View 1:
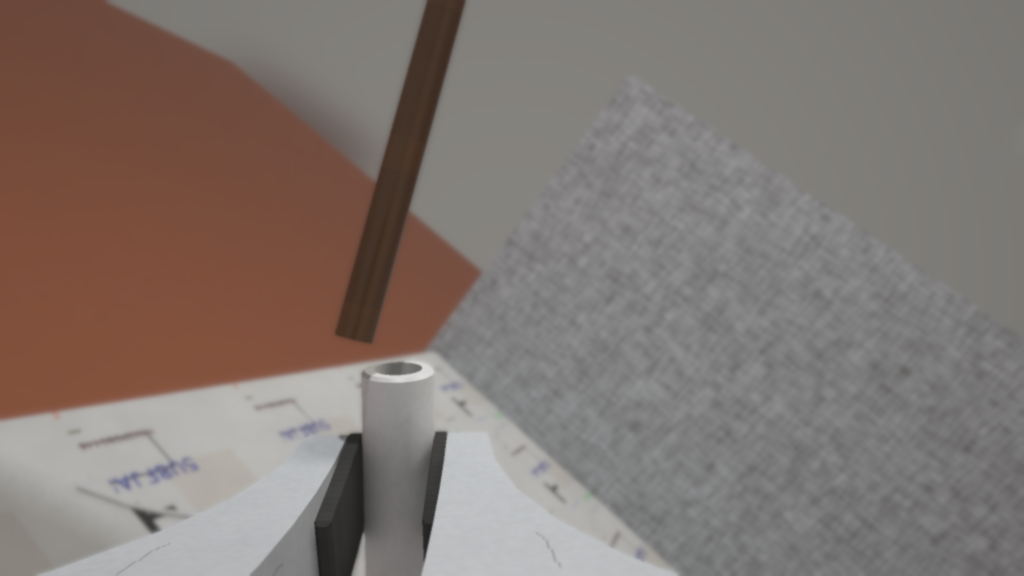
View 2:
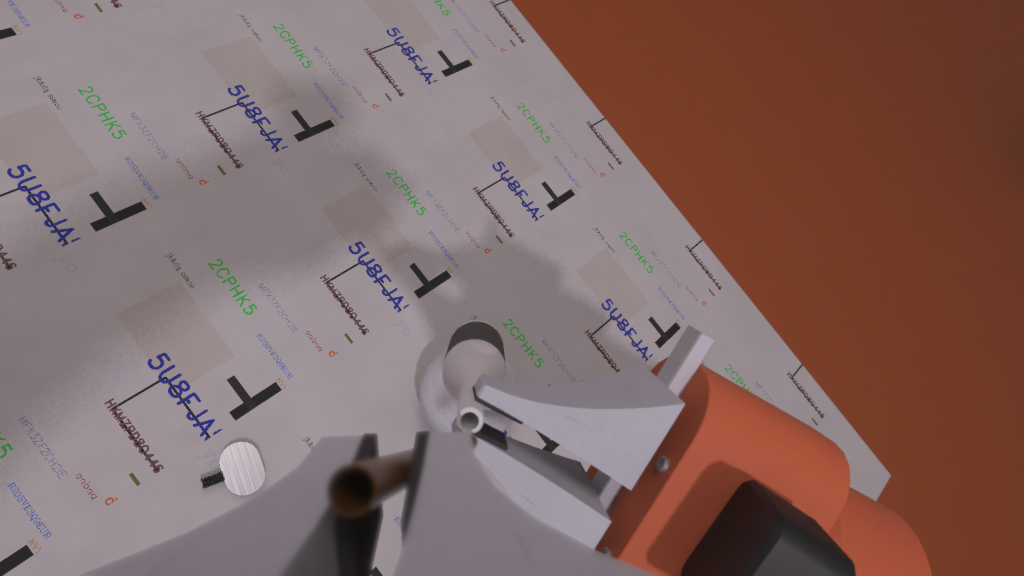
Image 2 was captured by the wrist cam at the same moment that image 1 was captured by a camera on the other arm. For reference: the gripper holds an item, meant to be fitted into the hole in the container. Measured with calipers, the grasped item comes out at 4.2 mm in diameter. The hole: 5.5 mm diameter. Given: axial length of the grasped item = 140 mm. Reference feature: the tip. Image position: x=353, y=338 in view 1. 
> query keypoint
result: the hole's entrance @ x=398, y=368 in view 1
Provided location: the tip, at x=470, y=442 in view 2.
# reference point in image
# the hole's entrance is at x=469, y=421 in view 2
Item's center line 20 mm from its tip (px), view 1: x=402, y=161
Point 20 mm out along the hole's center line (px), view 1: x=395, y=190
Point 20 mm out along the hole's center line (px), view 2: x=467, y=444
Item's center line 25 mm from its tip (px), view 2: x=463, y=445
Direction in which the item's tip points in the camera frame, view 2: [0.01, 0.20, 0.98]
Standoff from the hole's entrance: 4.1 mm
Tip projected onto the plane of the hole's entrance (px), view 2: x=470, y=437
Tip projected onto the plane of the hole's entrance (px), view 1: x=354, y=375

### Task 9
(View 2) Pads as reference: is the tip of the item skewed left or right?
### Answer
Right

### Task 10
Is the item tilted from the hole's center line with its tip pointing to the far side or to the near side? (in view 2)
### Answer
Far side

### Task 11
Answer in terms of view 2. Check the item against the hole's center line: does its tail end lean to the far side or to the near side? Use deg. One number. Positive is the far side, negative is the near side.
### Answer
-18

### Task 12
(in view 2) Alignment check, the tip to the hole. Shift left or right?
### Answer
Left

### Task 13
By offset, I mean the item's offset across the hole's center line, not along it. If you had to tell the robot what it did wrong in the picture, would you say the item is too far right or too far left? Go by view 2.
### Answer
I'd say it's too far right.

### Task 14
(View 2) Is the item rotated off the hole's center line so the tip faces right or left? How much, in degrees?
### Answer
Right, 4°

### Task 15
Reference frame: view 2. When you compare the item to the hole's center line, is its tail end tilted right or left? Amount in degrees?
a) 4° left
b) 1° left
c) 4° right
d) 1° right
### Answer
a

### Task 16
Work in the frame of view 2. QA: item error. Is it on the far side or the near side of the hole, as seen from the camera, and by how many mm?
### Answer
Far side, 5.1 mm
